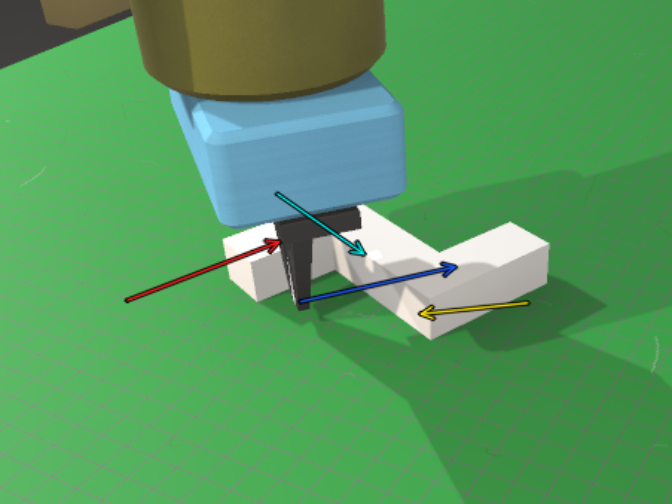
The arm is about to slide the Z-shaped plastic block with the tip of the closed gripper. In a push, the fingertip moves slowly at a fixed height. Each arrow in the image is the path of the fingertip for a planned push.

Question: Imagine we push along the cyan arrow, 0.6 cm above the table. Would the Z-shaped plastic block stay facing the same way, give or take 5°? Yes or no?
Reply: Yes
